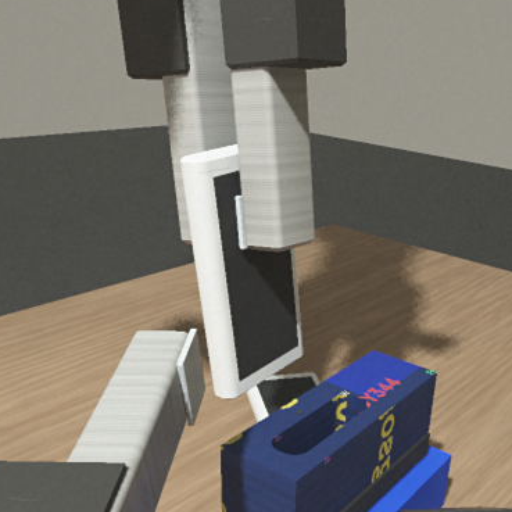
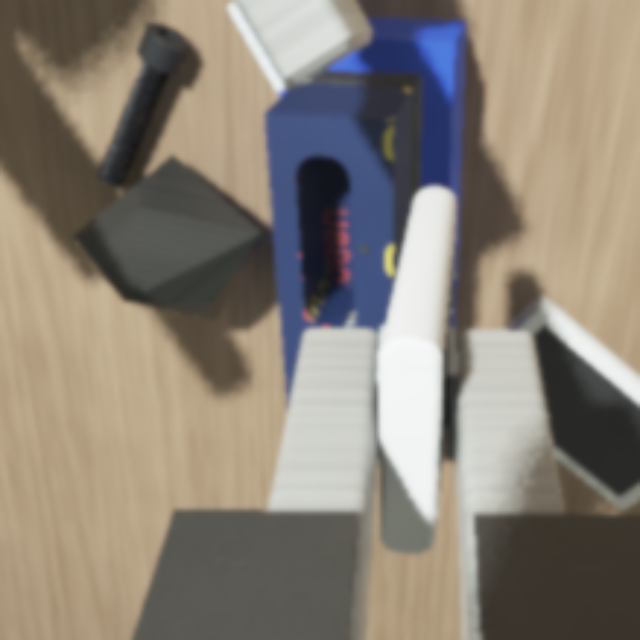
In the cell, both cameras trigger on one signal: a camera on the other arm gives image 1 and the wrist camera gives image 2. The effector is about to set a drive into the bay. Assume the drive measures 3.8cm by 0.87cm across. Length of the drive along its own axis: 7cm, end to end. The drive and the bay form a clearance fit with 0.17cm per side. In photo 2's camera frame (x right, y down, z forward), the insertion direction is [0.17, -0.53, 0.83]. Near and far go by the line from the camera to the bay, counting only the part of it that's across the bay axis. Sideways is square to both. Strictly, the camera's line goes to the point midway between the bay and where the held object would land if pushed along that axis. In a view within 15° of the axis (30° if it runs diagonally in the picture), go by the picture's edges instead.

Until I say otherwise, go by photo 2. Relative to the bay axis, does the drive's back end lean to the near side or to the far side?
Near side

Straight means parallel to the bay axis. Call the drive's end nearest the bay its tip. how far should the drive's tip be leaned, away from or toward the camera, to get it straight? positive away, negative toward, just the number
-5.2°

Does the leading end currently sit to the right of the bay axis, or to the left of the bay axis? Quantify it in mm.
23.7 mm right

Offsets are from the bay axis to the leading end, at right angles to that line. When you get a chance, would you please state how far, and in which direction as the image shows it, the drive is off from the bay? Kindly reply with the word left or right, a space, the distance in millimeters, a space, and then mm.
right 23.7 mm

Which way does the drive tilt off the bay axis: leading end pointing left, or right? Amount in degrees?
3.5 degrees left

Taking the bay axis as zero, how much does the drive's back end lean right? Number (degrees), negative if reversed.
3.5

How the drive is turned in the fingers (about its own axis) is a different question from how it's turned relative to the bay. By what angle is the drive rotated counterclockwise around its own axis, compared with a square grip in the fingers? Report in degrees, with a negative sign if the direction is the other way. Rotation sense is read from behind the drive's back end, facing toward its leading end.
-0.6
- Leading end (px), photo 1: (261, 373)
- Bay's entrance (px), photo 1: (322, 422)
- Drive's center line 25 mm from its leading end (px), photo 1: (253, 301)
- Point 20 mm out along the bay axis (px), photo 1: (325, 364)
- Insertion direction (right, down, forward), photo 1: [-0.07, 0.89, 0.45]
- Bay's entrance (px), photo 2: (325, 245)
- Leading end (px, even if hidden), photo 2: (433, 273)
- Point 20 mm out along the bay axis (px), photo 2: (302, 285)
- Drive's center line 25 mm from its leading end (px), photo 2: (426, 324)
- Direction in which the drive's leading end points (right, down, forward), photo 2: [0.08, -0.48, 0.87]
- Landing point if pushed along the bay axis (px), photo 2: (438, 258)
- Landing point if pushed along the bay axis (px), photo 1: (261, 395)

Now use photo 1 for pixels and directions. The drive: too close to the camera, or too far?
Too far

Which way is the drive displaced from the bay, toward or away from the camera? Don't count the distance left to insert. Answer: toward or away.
away

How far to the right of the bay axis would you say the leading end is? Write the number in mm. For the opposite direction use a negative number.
-19.7

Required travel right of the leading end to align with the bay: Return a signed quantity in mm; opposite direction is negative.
19.7
